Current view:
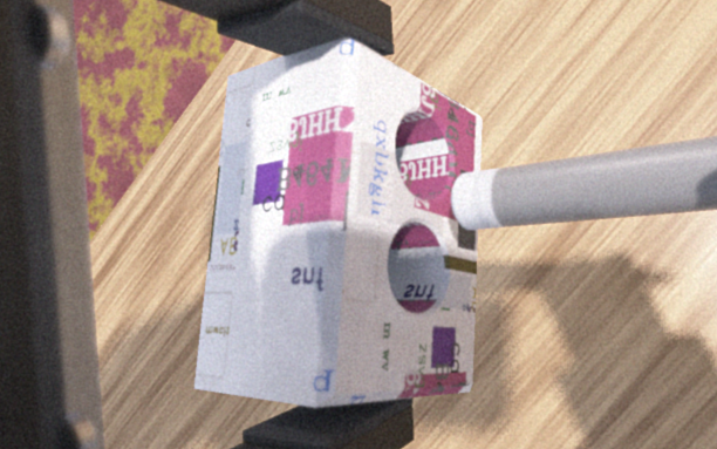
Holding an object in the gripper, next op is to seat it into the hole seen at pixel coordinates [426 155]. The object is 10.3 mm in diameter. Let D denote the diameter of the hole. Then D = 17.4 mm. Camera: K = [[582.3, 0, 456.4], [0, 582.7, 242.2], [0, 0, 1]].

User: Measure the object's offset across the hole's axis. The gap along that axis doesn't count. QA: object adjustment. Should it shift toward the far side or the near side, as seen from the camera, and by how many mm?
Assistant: Far side, 4 mm

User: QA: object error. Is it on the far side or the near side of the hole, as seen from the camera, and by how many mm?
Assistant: Near side, 4 mm

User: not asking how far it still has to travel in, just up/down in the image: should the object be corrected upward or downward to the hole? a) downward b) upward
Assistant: b
